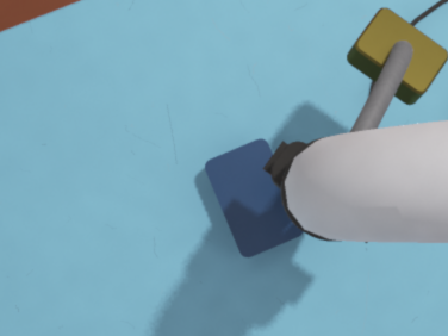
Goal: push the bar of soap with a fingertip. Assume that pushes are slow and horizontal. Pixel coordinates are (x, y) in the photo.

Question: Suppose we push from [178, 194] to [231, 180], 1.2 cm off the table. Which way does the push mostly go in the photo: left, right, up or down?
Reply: right

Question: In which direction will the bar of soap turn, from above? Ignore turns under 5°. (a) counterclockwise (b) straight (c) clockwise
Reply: c
